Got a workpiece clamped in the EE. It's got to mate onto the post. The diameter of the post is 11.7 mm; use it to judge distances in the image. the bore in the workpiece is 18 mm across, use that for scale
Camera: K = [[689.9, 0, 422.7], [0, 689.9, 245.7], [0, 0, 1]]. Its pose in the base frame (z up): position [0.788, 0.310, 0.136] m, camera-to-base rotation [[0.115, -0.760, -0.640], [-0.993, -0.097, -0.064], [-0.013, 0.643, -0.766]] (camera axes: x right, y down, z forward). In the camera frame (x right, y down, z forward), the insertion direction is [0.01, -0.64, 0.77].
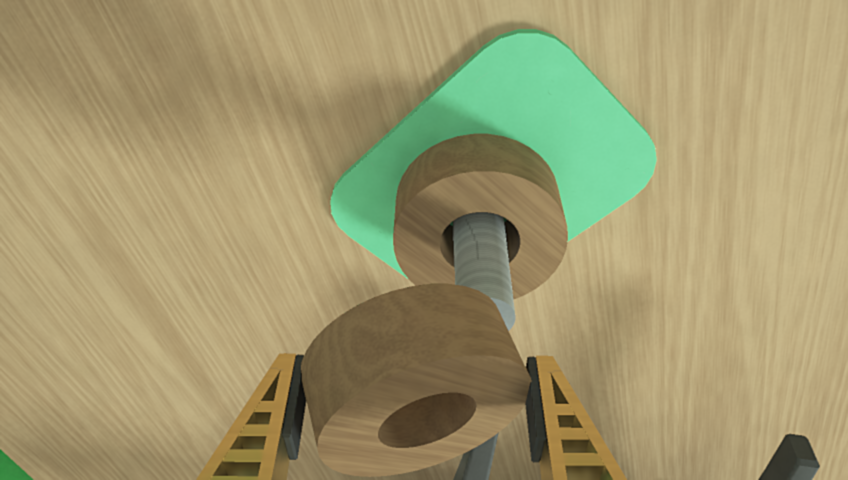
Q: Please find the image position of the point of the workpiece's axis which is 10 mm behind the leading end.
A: (419, 396)
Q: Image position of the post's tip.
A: (485, 319)
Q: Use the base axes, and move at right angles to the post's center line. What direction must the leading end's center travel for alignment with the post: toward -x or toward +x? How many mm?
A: 2 mm +x
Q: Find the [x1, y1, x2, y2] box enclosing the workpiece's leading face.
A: [300, 282, 500, 406]
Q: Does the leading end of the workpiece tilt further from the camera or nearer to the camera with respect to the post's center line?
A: nearer
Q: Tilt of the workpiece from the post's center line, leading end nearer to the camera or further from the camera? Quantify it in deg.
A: 10 degrees nearer
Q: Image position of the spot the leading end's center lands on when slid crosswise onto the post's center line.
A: (488, 351)
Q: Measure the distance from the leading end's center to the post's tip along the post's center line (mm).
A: 9
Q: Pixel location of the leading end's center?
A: (403, 350)
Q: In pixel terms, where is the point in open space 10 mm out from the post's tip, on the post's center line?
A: (488, 357)
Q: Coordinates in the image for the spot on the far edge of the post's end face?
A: (485, 339)
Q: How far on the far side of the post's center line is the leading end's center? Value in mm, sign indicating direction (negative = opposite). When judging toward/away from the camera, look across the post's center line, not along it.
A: -1
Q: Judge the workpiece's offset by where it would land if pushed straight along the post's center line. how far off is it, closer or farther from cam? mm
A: closer, 1 mm
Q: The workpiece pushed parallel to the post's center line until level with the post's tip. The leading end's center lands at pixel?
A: (405, 317)
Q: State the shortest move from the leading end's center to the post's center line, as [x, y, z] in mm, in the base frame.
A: [1.7, -15.9, 0.0]
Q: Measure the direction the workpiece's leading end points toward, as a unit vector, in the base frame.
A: [0.11, 0.32, -0.94]
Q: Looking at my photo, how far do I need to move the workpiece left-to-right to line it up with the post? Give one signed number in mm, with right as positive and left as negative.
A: +16 mm
